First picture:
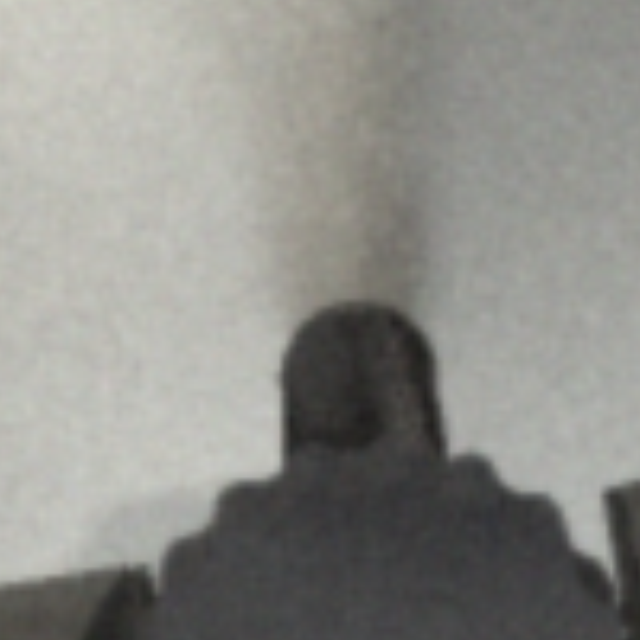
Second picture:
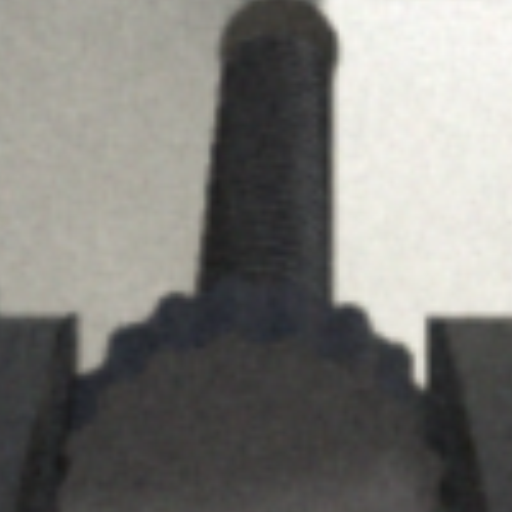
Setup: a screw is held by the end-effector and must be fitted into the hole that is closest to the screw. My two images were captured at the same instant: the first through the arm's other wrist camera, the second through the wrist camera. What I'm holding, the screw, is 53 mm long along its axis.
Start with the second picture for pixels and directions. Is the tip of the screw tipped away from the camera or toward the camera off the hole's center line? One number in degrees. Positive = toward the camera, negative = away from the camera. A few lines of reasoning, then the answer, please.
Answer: Tip at [277, 83]
50 mm back along its center line: [253, 476]
If it were straight, that would be at [253, 476]
The difference has a component of 0.0 px away from the camera
At about 17.95 px/mm, that's 0.0 / 17.95 = 0.0 mm
Its back end leans asin(0.0 / 50) = 0° that way
So: 0
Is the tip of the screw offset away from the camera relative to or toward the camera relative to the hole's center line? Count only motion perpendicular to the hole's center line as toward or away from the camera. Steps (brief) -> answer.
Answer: The second picture: tip at [277, 83], hole at [279, 52]
The first picture: tip at [359, 376], hole at [359, 378]
Let g be the gap along the axis, d the offset away from the second picture's camera, and s the offset to the right in the second picture
s ≈ 0.0 mm
In the second picture it looks 2.0 mm out along the axis: 0.38 g + 0.93 d = 2.0
In the first picture it looks -0.1 mm out along the axis: 0.24 g - 0.97 d + 0.05 s = -0.1
Solving: g = 3.1 mm, d = 0.9 mm
So: away
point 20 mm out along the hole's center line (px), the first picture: [366, 482]
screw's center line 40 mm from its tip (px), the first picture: [375, 620]
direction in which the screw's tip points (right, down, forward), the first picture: [-0.02, -0.15, 0.99]
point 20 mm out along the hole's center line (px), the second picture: [271, 176]
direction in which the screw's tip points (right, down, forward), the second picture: [0.03, -0.29, 0.96]
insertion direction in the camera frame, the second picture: [0.03, -0.29, 0.96]
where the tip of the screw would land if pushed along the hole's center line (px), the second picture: [278, 64]
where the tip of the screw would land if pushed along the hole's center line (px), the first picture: [357, 361]
